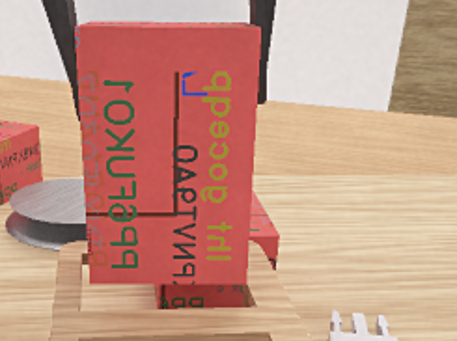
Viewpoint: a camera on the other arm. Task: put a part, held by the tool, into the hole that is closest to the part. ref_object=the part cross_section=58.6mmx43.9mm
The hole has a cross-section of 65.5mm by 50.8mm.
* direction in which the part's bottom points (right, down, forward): [-0.01, 0.89, 0.45]
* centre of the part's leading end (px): [168, 263]
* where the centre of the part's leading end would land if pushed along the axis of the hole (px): [168, 272]
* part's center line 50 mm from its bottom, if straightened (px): [172, 138]

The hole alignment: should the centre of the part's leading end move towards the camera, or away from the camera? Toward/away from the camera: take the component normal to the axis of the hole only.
towards

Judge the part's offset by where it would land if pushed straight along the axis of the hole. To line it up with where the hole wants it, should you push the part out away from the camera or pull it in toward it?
Pull in

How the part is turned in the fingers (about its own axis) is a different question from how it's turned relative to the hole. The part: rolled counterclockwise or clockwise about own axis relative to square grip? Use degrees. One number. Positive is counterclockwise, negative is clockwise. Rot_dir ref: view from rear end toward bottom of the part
0

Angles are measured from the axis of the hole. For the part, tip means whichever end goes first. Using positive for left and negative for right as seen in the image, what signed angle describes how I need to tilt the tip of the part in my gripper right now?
2°

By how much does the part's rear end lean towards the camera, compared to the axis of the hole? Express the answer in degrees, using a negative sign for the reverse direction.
-4
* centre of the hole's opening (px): [163, 278]

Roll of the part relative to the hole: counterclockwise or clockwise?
clockwise

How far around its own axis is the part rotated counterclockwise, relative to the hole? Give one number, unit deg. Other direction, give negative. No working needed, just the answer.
-6

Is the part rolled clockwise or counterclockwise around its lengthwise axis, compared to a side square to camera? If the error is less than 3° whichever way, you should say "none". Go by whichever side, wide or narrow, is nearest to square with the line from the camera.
none
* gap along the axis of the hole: 4 mm
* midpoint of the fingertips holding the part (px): [172, 111]
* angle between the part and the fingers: 6°
